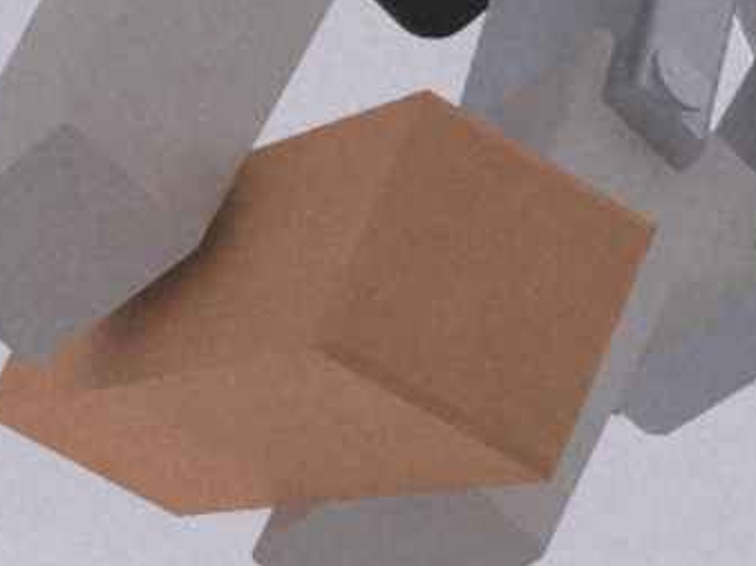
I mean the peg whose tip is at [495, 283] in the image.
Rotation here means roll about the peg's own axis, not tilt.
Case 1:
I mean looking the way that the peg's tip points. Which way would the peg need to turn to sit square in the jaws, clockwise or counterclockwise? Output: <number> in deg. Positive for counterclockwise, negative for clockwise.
13

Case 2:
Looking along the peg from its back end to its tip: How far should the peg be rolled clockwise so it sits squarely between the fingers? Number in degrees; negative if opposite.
-13

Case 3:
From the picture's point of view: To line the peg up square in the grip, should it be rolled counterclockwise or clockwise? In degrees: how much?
clockwise, 13°

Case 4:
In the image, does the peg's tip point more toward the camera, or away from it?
toward
